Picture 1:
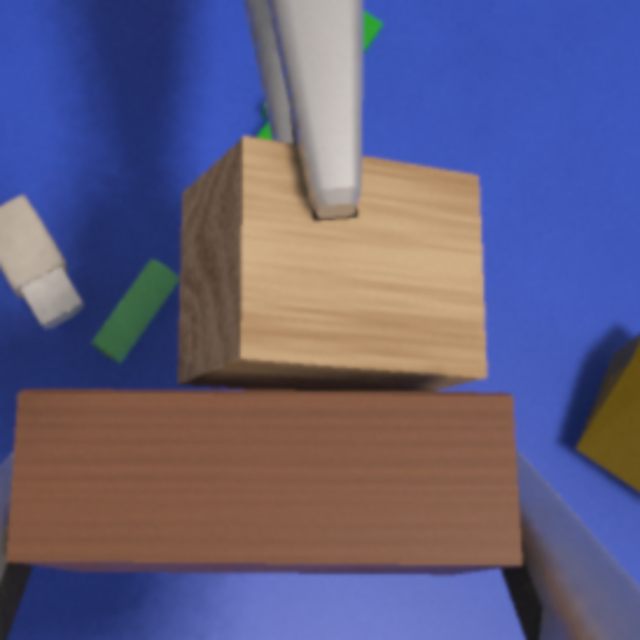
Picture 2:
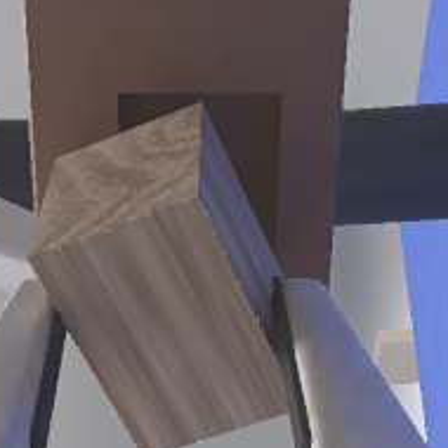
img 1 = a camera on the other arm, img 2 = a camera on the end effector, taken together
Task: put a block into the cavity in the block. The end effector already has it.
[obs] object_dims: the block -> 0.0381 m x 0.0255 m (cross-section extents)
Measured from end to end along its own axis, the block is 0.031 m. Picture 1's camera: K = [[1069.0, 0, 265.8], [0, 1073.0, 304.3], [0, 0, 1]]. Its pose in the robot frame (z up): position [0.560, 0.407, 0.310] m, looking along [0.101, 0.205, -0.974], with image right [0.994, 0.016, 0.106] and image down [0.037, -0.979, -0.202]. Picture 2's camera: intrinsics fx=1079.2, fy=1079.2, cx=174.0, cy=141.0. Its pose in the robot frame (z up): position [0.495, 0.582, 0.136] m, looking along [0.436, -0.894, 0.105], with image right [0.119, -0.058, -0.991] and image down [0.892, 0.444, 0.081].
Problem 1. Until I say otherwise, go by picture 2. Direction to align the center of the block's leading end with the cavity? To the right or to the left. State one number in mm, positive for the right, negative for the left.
3.9
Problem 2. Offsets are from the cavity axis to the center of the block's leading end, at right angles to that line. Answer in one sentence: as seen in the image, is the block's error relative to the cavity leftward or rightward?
Its error is leftward.
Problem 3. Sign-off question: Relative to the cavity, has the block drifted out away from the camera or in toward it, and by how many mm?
Out away from the camera, 1.7 mm
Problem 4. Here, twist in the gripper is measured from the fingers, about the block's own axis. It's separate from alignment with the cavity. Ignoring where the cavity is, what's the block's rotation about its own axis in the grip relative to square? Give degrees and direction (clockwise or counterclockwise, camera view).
24° counterclockwise
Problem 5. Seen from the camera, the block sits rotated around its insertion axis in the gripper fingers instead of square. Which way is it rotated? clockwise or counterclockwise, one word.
counterclockwise
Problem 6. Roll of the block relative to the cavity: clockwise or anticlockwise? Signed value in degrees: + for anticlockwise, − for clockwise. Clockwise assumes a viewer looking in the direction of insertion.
24
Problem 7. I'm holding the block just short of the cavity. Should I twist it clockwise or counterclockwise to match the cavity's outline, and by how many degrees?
Clockwise, 24 degrees.
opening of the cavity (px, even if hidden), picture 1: (315, 425)
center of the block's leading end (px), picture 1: (328, 382)
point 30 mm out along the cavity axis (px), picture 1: (314, 234)
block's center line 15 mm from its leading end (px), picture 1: (327, 282)
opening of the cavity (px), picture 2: (198, 198)
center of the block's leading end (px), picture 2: (176, 225)
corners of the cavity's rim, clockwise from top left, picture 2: (117, 92), (282, 92), (272, 295), (122, 295)
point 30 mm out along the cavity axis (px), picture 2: (204, 299)
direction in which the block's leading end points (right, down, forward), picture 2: [0.04, -0.44, 0.90]
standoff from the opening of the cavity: 5.9 mm
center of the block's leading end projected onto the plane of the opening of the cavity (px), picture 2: (176, 208)
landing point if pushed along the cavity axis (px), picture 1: (328, 421)
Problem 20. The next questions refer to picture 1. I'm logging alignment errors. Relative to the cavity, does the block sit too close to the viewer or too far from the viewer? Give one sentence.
It sits too close to the viewer.
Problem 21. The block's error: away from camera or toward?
Toward the camera.
